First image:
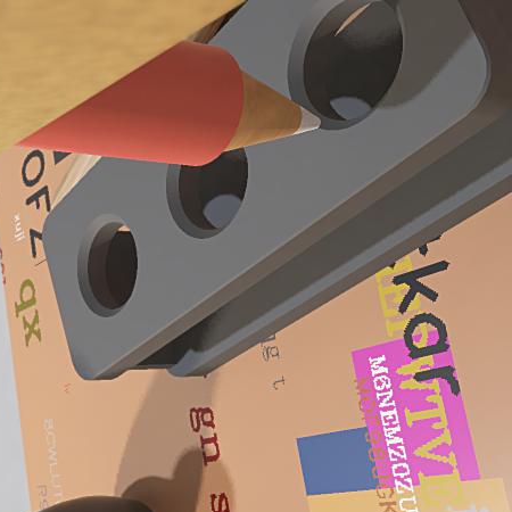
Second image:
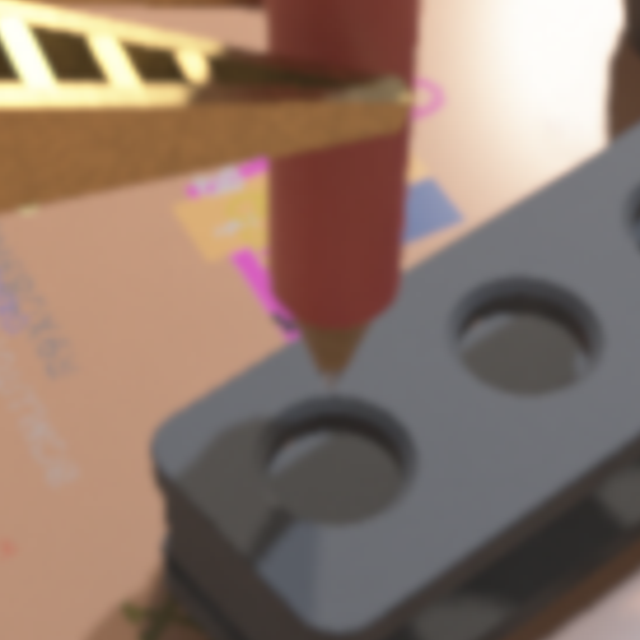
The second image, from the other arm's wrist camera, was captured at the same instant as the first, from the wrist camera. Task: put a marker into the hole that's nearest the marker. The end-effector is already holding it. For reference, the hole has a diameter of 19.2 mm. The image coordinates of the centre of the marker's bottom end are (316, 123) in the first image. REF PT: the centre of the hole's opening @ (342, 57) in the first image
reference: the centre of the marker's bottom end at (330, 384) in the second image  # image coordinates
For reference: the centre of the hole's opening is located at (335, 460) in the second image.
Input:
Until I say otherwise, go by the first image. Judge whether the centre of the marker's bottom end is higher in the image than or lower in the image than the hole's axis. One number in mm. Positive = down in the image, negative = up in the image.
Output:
10
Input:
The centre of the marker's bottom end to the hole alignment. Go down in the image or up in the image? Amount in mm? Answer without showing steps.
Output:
Up, 10 mm
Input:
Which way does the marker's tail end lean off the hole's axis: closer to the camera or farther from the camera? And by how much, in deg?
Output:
0°
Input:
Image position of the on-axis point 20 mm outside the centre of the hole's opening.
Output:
(245, 40)
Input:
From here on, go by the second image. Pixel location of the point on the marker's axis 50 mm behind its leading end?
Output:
(339, 130)
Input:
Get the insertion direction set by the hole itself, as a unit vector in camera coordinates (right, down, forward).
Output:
[0.00, 0.59, 0.80]
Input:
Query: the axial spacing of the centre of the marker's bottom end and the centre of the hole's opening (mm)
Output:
3 mm
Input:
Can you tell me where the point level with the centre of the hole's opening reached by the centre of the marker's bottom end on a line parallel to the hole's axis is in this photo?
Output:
(330, 399)
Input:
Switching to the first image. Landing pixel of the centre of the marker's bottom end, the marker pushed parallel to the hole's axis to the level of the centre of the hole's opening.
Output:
(332, 125)
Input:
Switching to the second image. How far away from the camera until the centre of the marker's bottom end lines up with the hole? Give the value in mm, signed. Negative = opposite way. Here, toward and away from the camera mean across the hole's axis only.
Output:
-10
